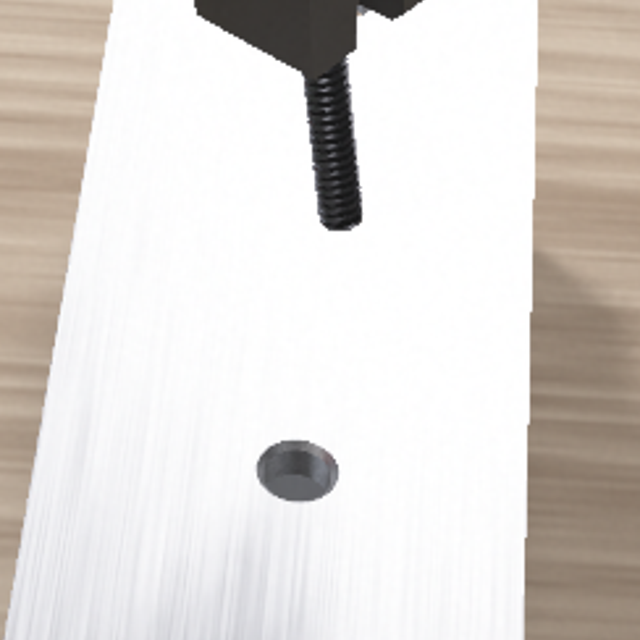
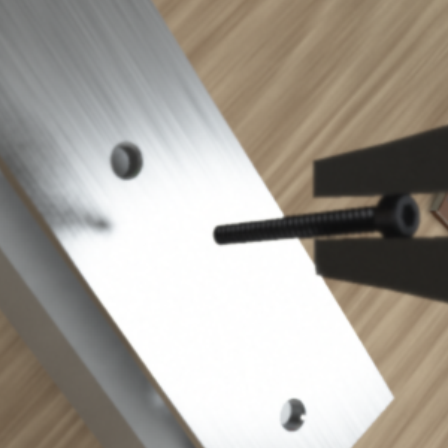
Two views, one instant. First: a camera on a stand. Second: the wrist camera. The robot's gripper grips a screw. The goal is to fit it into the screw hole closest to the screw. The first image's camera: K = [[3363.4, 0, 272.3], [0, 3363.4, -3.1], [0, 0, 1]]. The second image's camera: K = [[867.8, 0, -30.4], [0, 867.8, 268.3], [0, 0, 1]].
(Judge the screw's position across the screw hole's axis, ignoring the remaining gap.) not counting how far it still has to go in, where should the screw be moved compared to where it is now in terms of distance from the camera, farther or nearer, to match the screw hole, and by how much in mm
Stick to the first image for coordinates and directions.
nearer, 11.8 mm
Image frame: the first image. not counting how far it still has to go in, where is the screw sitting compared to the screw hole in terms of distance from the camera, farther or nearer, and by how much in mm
farther, 11.8 mm
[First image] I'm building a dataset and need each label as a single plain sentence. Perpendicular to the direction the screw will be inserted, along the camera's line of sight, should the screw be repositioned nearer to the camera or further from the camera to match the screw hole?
It should be repositioned nearer to the camera.
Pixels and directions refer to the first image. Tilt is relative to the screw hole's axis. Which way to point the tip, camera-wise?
Away from the camera.
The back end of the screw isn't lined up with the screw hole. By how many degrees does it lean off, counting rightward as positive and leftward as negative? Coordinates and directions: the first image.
-9°
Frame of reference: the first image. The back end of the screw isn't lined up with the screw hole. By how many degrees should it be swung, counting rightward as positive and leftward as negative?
+9°
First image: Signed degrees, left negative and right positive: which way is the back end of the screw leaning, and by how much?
-9°
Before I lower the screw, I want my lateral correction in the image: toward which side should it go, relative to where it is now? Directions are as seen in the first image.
The left.
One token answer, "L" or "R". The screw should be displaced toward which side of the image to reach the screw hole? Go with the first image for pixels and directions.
L
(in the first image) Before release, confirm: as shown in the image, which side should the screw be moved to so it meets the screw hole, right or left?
Left
